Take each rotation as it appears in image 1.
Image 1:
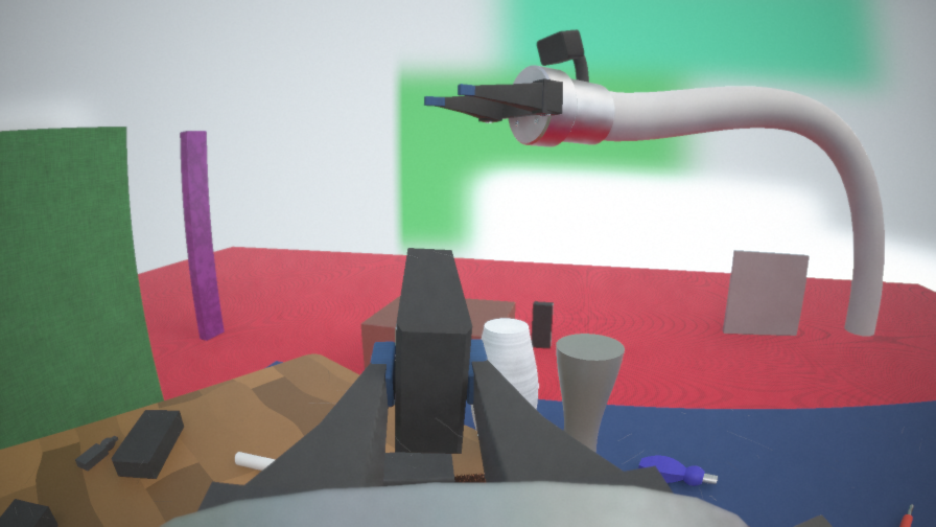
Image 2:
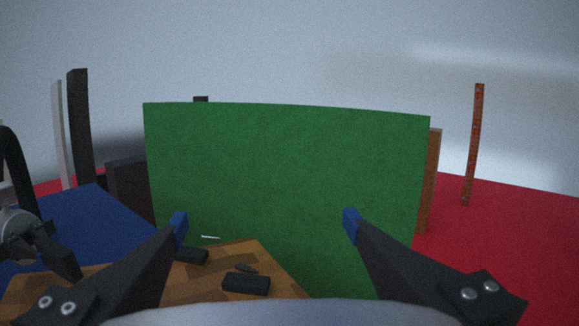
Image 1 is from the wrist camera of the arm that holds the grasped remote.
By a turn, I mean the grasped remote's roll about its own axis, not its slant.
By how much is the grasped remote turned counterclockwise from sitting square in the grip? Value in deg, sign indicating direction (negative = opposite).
-4.1
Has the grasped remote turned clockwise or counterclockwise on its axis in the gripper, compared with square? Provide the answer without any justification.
Clockwise
